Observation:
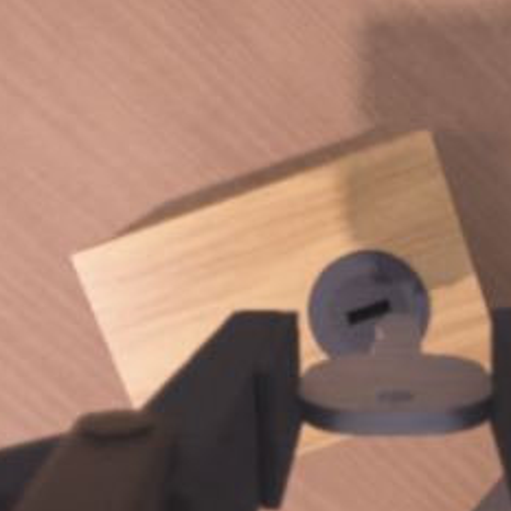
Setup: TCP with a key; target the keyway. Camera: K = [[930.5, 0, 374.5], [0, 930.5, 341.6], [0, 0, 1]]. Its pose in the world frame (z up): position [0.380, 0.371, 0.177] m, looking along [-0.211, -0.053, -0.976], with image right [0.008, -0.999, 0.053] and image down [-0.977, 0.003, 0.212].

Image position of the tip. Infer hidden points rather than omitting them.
[394, 319]

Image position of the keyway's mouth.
[368, 312]

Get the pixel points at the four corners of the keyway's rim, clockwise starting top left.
[344, 312], [388, 298], [392, 311], [349, 326]

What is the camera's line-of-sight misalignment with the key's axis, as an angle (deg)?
14 degrees

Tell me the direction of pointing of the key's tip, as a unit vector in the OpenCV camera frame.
[0.02, -0.26, 0.97]

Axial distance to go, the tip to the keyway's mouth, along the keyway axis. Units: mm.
Can't tell exactly from nearly end-on: roughly 9 to 25 mm. A side view would help.

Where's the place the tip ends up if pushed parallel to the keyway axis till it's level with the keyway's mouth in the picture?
[389, 305]

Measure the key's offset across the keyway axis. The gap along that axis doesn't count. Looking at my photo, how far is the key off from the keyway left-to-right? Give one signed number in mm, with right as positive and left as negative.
+3.3 mm

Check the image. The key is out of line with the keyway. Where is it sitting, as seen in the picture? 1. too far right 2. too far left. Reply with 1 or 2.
1

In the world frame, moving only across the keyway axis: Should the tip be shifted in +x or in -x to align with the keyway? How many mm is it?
-x, 1.1 mm

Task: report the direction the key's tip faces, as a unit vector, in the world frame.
[0.05, -0.07, -1.00]

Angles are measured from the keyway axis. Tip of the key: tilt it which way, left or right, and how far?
4° to the left

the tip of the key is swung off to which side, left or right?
right

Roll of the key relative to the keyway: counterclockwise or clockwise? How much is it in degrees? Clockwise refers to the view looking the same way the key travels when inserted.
Clockwise, 18 degrees

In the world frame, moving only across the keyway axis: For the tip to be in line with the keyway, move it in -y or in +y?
+y

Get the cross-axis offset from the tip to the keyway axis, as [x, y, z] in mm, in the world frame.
[-1.1, 3.3, 0.0]

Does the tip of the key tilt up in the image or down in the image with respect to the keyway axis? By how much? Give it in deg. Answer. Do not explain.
Up, 3 degrees
